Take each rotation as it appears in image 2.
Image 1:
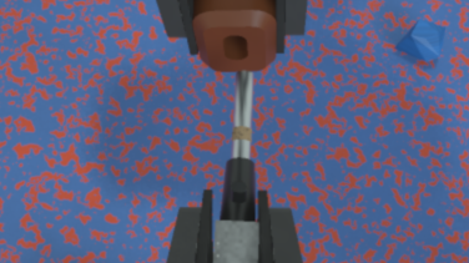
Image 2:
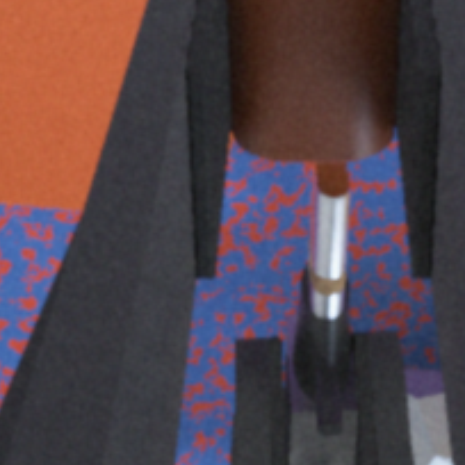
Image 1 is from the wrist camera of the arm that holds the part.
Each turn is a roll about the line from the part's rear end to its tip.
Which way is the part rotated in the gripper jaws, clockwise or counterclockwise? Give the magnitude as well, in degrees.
0.0°
